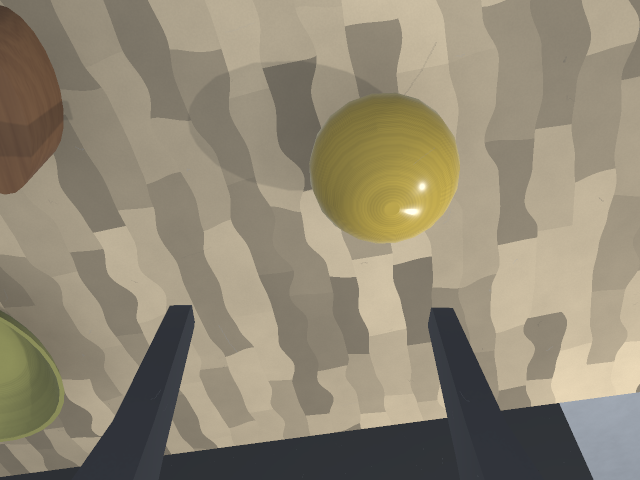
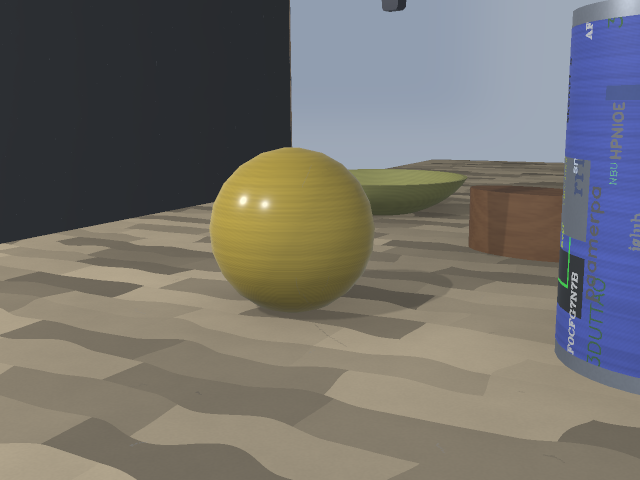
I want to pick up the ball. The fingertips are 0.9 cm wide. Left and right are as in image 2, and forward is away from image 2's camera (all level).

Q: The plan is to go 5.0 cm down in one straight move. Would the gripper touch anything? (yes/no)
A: no
